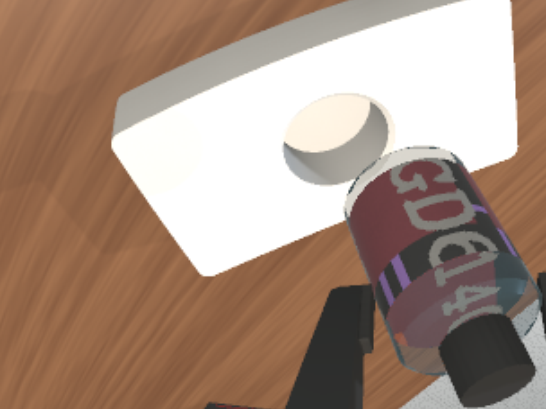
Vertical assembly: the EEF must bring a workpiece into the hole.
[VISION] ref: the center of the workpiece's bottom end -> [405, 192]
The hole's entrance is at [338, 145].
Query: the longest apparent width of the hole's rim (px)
110 px
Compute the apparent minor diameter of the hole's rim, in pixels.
86 px
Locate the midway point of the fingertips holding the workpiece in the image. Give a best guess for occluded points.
[455, 284]
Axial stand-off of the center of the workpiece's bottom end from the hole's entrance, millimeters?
38.2 mm
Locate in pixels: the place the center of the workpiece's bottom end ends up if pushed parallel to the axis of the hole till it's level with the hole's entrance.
[362, 115]
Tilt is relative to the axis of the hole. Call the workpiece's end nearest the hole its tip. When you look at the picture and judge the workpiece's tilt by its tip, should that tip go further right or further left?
The tip should go further left.
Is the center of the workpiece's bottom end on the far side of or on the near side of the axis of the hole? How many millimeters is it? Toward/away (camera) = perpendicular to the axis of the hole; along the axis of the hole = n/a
Near side, 6.0 mm
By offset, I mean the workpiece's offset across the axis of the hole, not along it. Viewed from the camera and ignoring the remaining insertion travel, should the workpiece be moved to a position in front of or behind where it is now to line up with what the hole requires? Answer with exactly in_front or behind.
behind
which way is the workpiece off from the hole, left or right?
right
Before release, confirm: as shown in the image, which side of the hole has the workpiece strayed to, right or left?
Right
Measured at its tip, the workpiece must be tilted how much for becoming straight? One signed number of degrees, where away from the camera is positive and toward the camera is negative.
+2°
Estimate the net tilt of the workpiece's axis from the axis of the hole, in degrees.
3 degrees
